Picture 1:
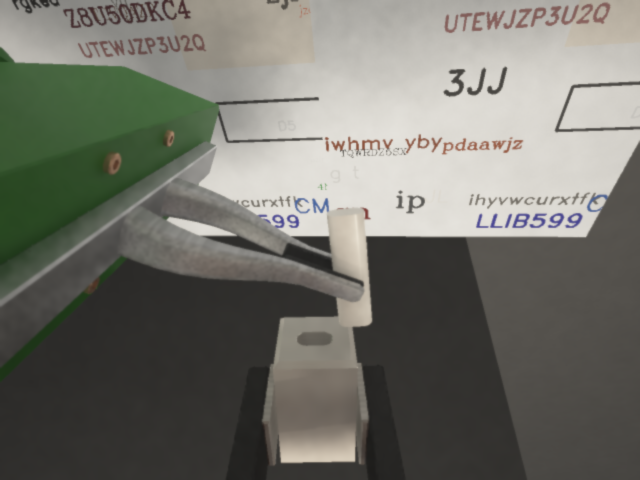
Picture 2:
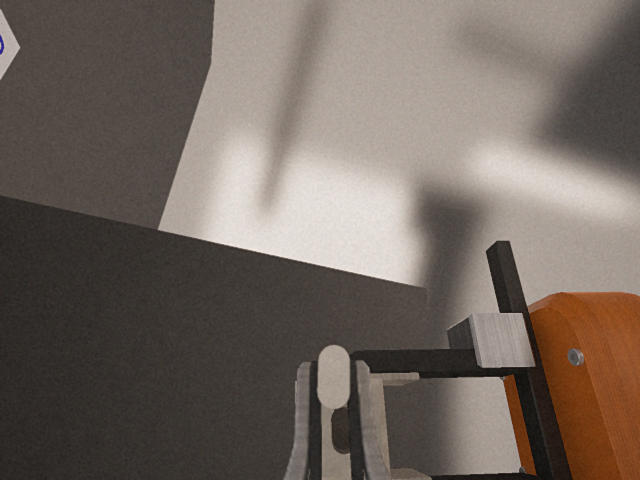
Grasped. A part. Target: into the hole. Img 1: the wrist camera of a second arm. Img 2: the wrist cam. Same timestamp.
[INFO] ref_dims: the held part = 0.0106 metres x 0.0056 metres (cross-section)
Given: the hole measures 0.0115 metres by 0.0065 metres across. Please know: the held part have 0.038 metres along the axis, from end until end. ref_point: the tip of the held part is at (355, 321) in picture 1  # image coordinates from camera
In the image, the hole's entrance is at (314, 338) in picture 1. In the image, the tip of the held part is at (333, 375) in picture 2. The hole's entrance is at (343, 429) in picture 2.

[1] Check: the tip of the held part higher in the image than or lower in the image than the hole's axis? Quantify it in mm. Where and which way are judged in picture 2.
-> higher, 13 mm
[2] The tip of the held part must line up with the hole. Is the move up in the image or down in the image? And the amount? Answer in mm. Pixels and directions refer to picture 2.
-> down, 13 mm
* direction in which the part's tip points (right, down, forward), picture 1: [0.12, 0.90, 0.41]
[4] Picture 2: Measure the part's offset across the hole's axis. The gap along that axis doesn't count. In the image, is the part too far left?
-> Yes
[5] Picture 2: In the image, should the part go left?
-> No
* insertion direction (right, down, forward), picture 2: [0.02, 0.43, 0.90]
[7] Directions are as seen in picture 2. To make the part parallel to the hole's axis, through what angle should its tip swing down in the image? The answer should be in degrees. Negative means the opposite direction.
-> 6
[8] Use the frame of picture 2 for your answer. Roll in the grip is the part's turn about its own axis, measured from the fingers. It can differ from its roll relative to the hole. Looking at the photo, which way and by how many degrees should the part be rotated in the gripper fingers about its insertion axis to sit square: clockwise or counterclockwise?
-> counterclockwise, 3°
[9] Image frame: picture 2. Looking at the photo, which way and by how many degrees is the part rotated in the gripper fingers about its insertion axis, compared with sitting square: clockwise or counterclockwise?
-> clockwise, 3°
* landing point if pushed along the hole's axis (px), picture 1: (355, 333)
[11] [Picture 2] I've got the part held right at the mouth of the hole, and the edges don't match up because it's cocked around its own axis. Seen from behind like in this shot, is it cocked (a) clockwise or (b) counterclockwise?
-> a
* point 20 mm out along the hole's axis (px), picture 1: (313, 285)
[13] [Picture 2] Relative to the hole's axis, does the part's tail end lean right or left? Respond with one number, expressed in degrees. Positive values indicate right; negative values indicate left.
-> 0
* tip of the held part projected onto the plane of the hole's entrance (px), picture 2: (333, 377)
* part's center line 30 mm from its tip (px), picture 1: (347, 237)
